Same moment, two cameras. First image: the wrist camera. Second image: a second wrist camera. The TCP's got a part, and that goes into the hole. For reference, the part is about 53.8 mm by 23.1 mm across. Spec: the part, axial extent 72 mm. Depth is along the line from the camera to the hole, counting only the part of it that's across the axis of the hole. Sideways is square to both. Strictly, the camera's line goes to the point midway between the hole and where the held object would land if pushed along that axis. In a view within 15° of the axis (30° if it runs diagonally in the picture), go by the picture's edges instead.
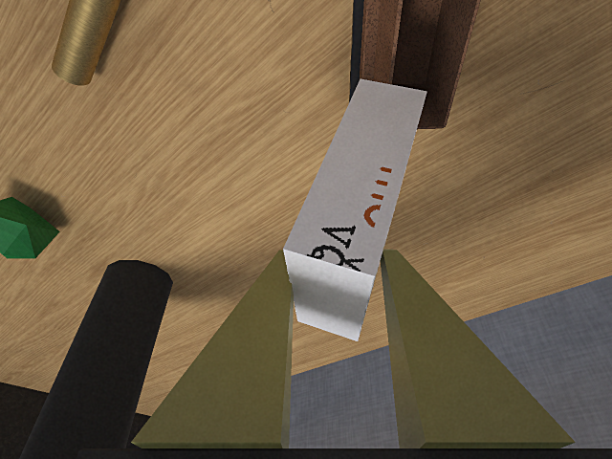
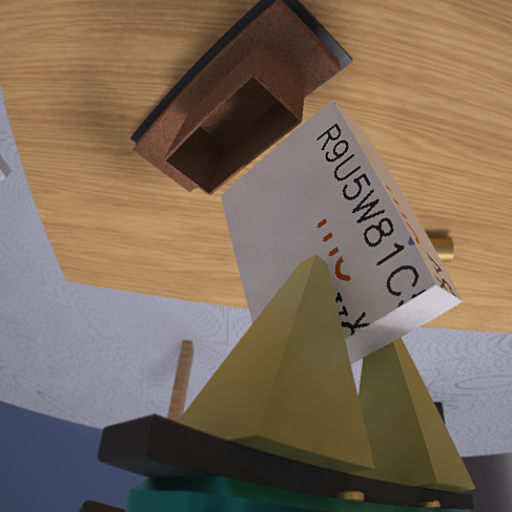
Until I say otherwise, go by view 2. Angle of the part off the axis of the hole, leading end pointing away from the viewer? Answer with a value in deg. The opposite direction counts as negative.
-4

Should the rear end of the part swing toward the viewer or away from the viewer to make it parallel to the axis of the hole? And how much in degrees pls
toward, 4°

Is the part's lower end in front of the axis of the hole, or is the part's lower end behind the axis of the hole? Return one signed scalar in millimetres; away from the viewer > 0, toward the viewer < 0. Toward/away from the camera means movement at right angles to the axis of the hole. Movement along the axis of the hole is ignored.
-9.1

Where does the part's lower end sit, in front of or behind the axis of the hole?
in front

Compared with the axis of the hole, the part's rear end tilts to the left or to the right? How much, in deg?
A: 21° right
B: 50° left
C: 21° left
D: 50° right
A

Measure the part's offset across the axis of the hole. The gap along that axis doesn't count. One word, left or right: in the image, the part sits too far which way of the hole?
right

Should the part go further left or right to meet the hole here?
left

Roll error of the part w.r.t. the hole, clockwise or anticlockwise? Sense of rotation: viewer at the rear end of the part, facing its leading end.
clockwise

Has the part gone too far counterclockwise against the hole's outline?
No
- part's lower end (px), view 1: [382, 142]
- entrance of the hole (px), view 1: [427, 65]
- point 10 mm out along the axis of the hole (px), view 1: [432, 77]
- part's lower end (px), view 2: [293, 163]
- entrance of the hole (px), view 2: [227, 140]
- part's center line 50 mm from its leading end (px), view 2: [339, 278]
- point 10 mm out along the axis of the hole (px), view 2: [223, 154]
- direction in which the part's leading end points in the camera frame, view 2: [-0.32, -0.81, 0.50]
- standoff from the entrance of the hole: 19.3 mm
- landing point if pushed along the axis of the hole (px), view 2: [295, 136]
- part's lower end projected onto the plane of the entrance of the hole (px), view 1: [377, 116]
